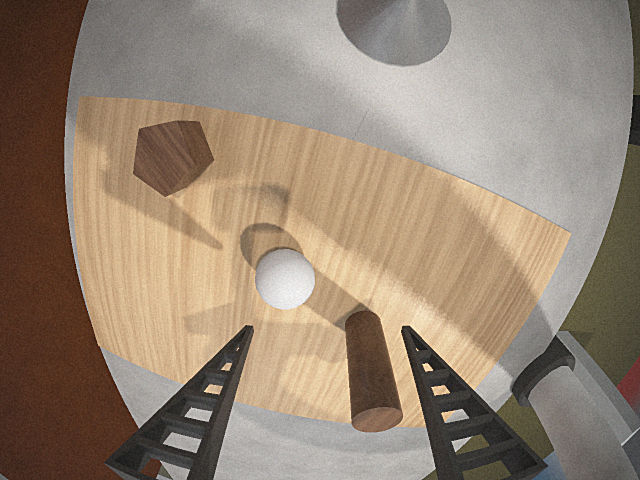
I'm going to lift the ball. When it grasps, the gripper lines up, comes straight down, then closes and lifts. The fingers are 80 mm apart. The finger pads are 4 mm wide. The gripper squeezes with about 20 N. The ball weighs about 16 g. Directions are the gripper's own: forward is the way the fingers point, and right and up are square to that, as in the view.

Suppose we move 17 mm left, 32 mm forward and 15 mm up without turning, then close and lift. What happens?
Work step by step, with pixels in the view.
Open fingertips: [236, 275] and [366, 276]
Their height above the table: 18 mm
Way in: clear.
The fingers overlap it by 18 mm from their tips.
Width at the pads: 36 mm
Once gripped, the pads press on it head-on.
Weight: about 16 g
Center of mass: [285, 279], 2 mm horizontally from the middle of where it's gripped
The pads can hold that.
Answer: It's held firmly, and lifts cleanly.

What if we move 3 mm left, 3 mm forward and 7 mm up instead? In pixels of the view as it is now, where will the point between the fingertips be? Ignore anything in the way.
[322, 317]

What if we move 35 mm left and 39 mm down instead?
[271, 375]

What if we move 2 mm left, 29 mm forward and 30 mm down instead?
[324, 336]

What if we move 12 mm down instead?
[327, 347]
